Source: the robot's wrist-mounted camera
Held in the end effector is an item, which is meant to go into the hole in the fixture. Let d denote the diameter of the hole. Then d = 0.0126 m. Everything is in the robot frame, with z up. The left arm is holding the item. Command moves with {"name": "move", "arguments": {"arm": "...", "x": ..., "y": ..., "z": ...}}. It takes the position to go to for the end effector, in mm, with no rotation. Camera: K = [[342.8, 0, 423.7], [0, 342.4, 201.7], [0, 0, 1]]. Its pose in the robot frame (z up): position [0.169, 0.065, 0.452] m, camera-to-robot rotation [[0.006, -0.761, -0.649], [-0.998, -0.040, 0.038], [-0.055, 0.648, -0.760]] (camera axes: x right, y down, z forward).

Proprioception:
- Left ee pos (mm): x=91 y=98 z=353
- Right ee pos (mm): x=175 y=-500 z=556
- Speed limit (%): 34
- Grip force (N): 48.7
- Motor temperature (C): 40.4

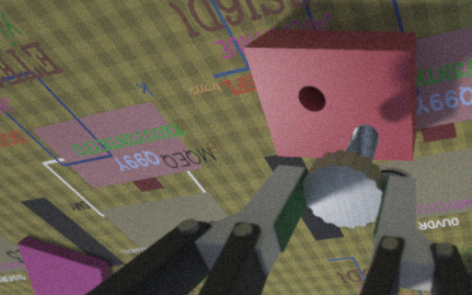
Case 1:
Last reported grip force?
48.7 N
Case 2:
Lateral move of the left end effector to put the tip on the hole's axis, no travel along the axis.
{"name": "move", "arguments": {"arm": "left", "x": 102, "y": 125, "z": 353}}
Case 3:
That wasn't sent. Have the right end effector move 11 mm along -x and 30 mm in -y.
{"name": "move", "arguments": {"arm": "right", "x": 164, "y": -530, "z": 556}}
